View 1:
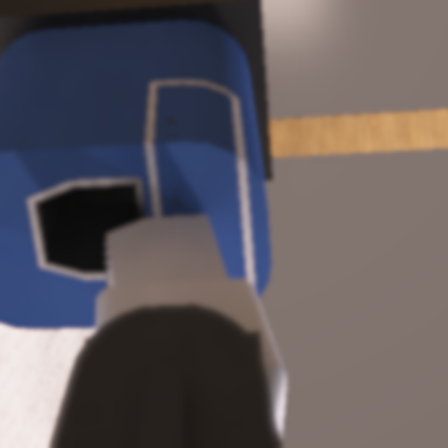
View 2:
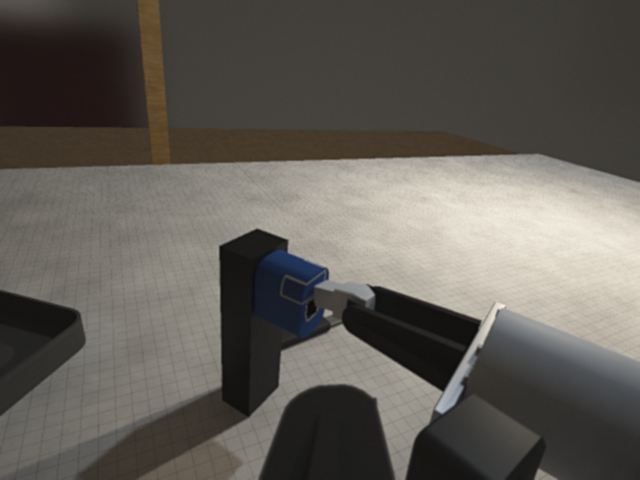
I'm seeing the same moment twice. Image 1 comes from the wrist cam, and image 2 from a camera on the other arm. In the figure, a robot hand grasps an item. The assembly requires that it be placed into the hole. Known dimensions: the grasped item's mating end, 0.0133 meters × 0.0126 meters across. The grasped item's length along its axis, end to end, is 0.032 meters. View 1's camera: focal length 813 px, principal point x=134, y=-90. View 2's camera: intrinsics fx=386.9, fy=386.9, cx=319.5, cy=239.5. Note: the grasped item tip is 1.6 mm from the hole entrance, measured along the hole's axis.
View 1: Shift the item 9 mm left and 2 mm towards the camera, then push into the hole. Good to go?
No. Swing the item's rear end 10° left and 5° away from the camera, pivoting on its leading end. Twist it 8° counterclockwise, as seen from its rear end. Then make that move, and guide it straight in.
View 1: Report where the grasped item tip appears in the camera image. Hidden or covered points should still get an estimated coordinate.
x=155, y=261
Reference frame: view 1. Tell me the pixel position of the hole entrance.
x=90, y=230
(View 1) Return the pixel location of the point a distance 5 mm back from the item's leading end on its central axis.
x=161, y=289
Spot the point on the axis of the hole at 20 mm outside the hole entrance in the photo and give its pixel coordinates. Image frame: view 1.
x=69, y=364
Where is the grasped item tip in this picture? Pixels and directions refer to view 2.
x=320, y=293
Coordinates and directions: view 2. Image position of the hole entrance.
x=312, y=307
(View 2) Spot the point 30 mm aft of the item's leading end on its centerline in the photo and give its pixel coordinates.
x=366, y=306
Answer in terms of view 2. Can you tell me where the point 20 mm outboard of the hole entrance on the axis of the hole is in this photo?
x=343, y=320
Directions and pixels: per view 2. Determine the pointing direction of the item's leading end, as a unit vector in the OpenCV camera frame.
[-0.83, -0.15, 0.54]
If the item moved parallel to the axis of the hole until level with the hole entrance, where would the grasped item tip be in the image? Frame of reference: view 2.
x=317, y=292
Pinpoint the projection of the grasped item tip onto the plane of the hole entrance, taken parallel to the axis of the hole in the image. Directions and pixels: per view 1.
x=156, y=252
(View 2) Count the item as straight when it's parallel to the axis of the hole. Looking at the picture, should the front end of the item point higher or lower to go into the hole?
higher
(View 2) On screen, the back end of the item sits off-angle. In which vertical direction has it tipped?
Up
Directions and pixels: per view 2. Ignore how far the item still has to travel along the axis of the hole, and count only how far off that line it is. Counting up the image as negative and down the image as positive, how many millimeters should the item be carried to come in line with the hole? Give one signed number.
+9 mm
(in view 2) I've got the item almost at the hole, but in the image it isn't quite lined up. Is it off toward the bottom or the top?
top
